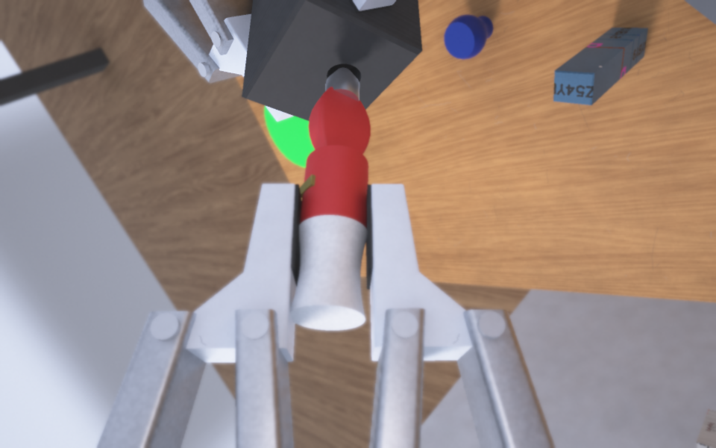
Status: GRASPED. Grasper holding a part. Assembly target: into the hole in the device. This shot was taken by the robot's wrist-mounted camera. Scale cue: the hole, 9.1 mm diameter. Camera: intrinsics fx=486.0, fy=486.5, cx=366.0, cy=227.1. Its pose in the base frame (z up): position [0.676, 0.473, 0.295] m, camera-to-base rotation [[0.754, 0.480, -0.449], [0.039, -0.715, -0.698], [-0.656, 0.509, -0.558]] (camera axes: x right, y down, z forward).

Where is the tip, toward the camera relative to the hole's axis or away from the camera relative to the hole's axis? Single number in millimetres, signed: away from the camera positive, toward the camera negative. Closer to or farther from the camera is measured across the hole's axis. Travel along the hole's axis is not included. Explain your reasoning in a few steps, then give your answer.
Tip at [343, 73], hole at [344, 76]
Gap along the axis ≈ 2.7 mm
Pushed straight in, it lands at [343, 65]
Its miss has a component of 10.8 px toward the camera
Scale that way ≈ 2.76 px/mm
Offset = 10.8 / 2.76 = 3.9 mm
=> -3.9
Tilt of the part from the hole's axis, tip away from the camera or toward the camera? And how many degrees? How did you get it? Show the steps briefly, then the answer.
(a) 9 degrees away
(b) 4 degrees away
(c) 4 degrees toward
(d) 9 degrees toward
Tip at [343, 73]
50 mm back along its center line: [331, 250]
If it were straight, that would be at [342, 258]
The difference has a component of 6.9 px toward the camera
At about 1.82 px/mm, that's 6.9 / 1.82 = 3.8 mm
Its tail end leans asin(3.8 / 50) = 4° that way, so its tip points away from the camera
=> b
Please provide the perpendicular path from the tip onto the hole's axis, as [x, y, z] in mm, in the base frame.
[-0.8, -3.7, -1.1]
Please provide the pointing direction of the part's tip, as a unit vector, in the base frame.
[-0.62, 0.28, -0.73]
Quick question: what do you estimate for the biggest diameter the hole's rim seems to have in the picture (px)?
34 px
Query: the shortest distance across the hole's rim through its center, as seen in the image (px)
24 px
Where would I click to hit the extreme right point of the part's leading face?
[351, 74]
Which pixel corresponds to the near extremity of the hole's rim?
[344, 63]
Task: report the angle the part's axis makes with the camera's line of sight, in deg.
43 degrees
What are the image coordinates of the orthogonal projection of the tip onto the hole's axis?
[344, 84]
